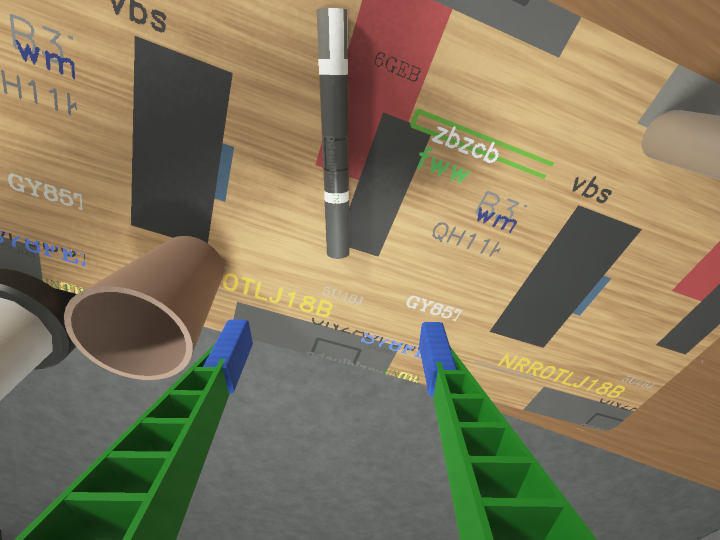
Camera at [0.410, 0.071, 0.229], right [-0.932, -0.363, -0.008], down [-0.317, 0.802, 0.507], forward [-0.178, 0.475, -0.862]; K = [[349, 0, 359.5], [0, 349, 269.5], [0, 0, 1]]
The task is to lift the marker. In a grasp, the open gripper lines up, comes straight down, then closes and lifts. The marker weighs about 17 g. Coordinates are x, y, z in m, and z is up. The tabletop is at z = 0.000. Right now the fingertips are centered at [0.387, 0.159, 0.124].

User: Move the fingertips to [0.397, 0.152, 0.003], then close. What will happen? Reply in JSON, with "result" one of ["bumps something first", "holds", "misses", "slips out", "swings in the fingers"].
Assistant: {"result": "holds"}

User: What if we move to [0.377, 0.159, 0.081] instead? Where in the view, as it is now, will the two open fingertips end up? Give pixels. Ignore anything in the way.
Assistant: [292, 282] and [424, 283]

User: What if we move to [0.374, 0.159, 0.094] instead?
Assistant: [295, 298] and [435, 300]

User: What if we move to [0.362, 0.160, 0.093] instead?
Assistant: [319, 305] and [456, 307]

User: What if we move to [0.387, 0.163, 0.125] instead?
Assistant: [248, 341] and [415, 343]

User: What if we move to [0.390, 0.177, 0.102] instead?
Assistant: [249, 327] and [390, 329]

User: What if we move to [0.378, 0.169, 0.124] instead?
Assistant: [266, 354] and [428, 356]

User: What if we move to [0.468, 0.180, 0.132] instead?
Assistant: [5, 325] and [190, 327]

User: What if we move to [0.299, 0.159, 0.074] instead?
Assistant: [430, 318] and [548, 319]
